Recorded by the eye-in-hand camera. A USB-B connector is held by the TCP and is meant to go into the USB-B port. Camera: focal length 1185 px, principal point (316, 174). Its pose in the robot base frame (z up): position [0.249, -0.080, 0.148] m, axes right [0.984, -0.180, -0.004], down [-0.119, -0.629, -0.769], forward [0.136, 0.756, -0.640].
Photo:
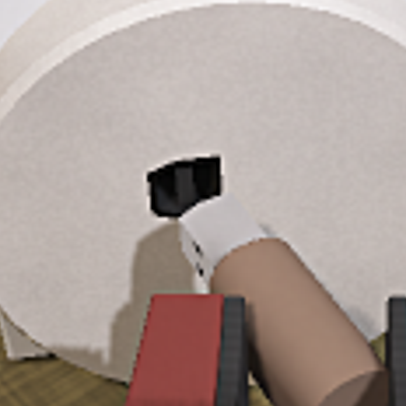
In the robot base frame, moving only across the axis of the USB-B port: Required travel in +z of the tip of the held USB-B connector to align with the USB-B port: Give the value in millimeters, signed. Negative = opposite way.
-1.1

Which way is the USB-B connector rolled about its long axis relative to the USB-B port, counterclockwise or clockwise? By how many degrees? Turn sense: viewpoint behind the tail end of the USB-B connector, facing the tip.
Clockwise, 0.3 deg

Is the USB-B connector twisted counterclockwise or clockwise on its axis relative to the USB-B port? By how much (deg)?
Clockwise, 0.3 deg

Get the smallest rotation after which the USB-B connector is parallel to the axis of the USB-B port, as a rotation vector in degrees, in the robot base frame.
[0, 0, -20]

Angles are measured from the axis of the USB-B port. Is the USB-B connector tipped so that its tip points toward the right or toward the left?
Its tip points toward the left.

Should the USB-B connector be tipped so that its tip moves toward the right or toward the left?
Its tip should move toward the right.

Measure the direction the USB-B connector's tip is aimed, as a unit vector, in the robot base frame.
[-0.34, 0.94, 0.00]
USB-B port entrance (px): (185, 190)
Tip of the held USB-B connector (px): (205, 223)
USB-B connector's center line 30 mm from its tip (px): (325, 381)
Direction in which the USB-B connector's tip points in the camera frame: [-0.50, -0.55, 0.66]
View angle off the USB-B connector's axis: 46.9 deg
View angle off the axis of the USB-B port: 40.2 deg
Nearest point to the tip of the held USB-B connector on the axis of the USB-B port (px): (192, 231)
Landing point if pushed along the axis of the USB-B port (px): (198, 182)
